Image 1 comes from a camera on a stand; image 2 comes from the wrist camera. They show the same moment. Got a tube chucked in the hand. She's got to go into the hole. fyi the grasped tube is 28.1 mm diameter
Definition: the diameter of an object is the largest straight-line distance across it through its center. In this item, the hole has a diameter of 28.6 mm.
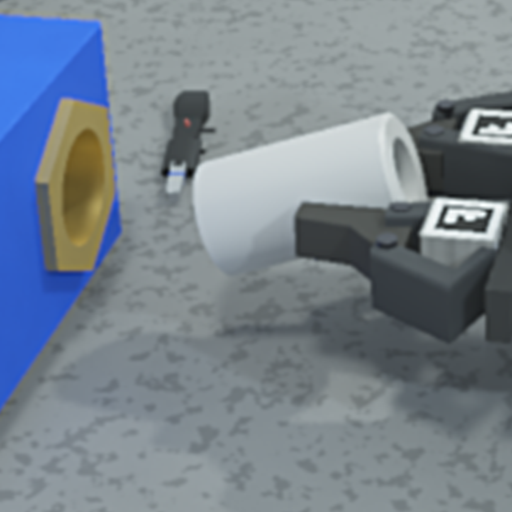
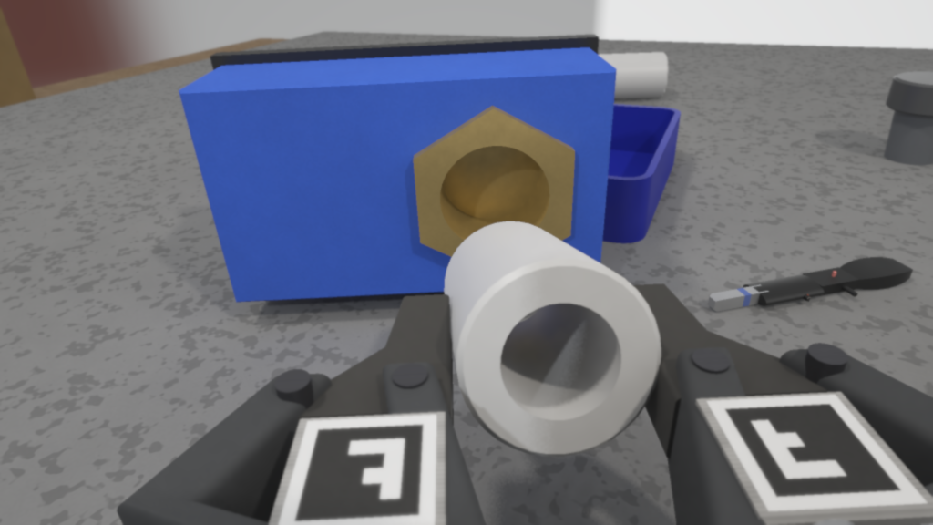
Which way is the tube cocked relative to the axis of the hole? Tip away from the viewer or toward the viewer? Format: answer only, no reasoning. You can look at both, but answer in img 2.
Away
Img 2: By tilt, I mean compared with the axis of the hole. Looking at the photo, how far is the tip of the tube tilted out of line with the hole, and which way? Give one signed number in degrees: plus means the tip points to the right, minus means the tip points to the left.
-5.9°
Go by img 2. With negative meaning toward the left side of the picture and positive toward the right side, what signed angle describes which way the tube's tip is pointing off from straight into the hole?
-5.9°
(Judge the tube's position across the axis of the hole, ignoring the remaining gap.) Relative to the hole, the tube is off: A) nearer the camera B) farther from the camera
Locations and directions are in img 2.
B
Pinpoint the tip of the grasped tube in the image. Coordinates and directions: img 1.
(220, 219)
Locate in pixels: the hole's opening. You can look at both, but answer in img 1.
(83, 186)
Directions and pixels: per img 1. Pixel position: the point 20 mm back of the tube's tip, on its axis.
(296, 199)
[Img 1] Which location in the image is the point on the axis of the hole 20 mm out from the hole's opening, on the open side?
(162, 193)
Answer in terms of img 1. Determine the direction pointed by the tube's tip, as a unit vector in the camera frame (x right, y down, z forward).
[-0.93, 0.25, 0.27]
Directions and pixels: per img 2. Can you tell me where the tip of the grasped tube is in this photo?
(509, 286)
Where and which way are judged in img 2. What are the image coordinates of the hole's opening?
(494, 199)
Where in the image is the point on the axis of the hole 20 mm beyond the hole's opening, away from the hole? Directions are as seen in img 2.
(501, 233)
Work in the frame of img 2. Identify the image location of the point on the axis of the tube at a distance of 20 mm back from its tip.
(525, 310)
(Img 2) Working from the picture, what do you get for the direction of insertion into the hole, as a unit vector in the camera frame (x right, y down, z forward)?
[-0.03, -0.48, 0.87]
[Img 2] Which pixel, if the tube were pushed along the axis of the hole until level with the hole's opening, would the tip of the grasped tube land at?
(497, 220)
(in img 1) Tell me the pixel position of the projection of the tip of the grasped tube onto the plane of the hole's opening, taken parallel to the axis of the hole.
(87, 207)
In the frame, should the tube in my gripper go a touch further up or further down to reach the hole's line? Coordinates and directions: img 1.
up
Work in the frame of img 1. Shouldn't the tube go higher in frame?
Yes
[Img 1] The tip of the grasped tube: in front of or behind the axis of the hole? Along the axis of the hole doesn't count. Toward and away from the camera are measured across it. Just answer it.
Behind
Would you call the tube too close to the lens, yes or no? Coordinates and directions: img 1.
No
